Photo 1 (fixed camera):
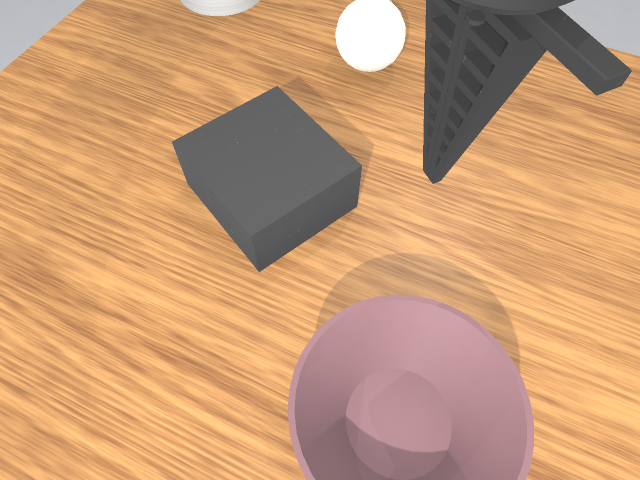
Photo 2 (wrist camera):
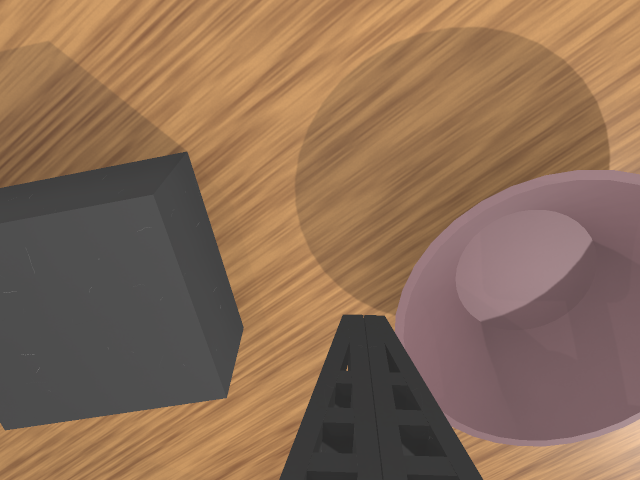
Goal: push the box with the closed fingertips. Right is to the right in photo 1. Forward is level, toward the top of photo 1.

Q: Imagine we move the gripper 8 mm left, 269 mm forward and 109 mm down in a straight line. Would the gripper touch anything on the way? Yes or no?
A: Yes
